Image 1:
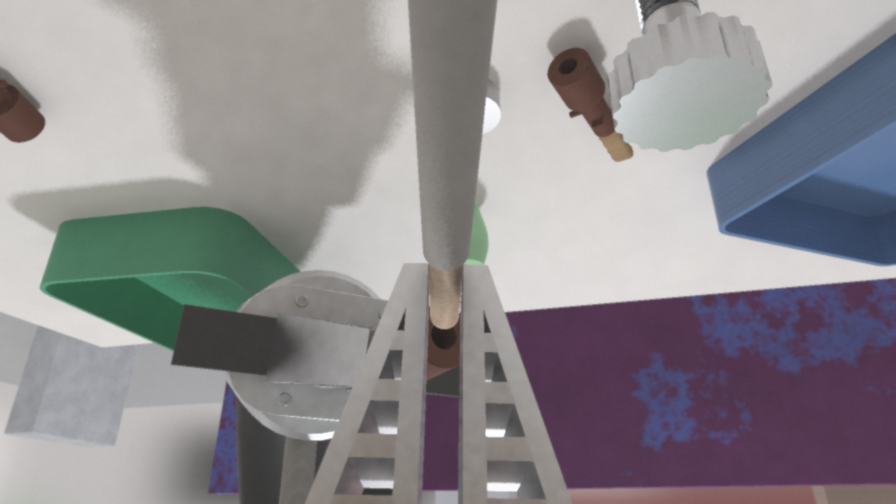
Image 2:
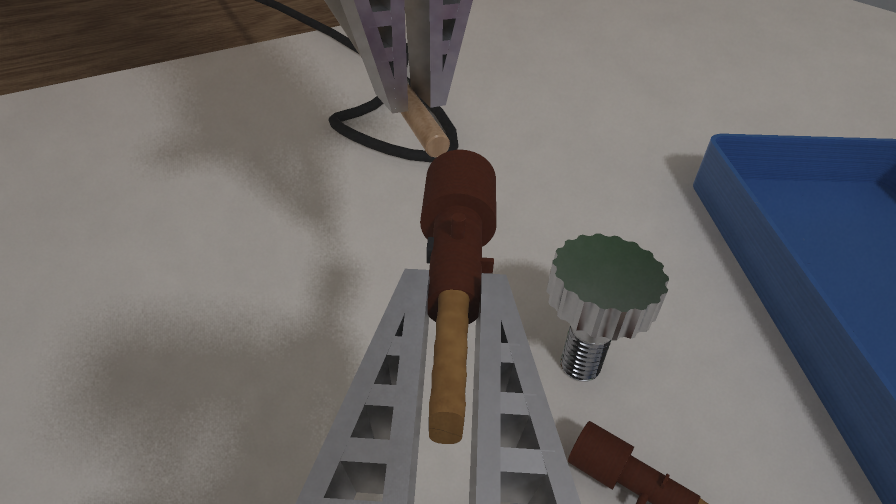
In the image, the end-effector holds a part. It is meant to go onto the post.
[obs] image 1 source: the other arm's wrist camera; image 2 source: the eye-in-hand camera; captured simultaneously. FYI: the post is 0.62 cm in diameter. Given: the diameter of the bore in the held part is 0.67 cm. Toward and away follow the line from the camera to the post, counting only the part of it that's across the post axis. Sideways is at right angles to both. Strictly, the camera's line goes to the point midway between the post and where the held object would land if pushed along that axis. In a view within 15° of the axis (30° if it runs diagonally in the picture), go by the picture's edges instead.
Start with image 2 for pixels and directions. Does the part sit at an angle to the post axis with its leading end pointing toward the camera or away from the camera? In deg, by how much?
Away, 13°

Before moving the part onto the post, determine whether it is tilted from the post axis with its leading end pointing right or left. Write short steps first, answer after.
Leading end at [461, 178]
50 mm back along its center line: [450, 360]
If it were straight, that would be at [577, 346]
The difference has a component of 110.1 px left
At about 6.2 px/mm, that's 110.1 / 6.2 = 17.8 mm
Its back end leans asin(17.8 / 50) = 21° that way, so its leading end points right
So: Right

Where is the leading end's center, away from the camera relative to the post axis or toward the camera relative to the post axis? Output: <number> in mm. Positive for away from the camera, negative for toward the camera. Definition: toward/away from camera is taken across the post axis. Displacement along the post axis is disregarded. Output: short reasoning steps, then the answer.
Image 2: leading end at [461, 178], post at [438, 146]
Image 1: leading end at [444, 335], post at [444, 315]
Let g be the gap along the axis, d the offset away from image 2's camera, and s the offset to the right in image 2
s ≈ 0.1 mm
In image 2 it looks 8.5 mm out along the axis: 0.61 g + 0.79 d = 8.5
In image 1 it looks 4.7 mm out along the axis: 0.32 g - 0.82 d + 0.48 s = 4.7
Solving: g = 14.1 mm, d = -0.2 mm
So: -0.2
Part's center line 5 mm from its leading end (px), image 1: [435, 340]
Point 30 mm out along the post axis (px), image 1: [443, 352]
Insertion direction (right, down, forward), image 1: [0.01, -0.42, -0.91]
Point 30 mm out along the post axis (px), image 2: [490, 221]
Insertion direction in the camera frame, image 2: [-0.36, -0.63, 0.69]
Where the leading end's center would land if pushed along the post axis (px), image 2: [438, 146]
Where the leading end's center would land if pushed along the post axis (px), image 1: [444, 316]
